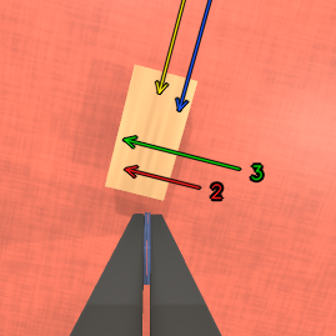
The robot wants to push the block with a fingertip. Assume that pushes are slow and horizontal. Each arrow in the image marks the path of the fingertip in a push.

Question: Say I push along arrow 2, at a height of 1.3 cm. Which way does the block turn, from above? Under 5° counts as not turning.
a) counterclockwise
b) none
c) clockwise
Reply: c
